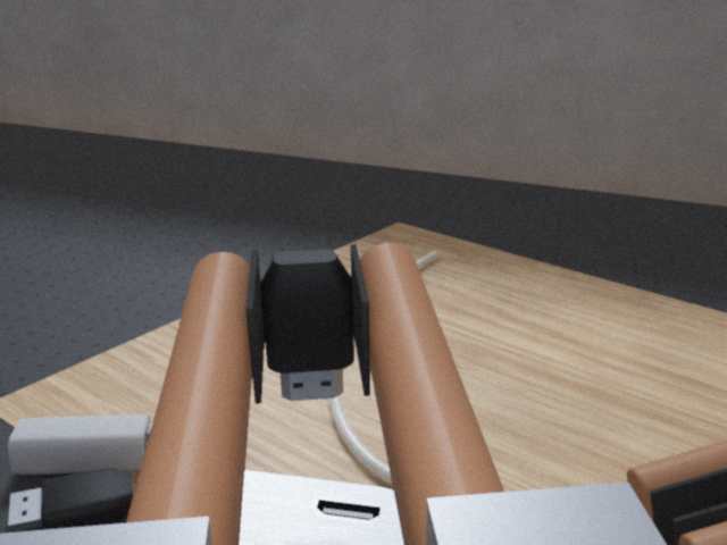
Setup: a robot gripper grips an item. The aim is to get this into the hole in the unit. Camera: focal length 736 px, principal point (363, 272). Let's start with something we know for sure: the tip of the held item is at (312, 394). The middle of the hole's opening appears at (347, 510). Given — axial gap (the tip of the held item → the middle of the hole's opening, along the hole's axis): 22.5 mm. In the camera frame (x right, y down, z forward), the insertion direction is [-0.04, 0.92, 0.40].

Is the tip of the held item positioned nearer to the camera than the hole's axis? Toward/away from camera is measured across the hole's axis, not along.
no
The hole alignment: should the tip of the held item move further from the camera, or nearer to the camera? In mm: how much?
12.1 mm nearer
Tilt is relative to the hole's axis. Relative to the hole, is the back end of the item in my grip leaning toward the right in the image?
No
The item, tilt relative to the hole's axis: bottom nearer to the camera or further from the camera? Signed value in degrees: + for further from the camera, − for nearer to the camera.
2.0
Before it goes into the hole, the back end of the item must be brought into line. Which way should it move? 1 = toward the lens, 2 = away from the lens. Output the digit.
2
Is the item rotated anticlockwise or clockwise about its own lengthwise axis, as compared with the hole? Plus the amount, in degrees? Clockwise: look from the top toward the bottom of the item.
13.1° anticlockwise
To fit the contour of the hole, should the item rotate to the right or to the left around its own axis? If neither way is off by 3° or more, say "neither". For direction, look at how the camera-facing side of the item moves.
left
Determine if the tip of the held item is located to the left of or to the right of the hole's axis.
left
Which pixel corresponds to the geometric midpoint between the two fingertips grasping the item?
(306, 289)
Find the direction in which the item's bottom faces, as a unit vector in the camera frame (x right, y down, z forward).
[0.02, 0.90, 0.43]
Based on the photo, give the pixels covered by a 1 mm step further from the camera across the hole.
3.1
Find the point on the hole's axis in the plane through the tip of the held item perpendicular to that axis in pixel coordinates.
(351, 426)
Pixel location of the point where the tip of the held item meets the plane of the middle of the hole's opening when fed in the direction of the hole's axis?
(311, 474)
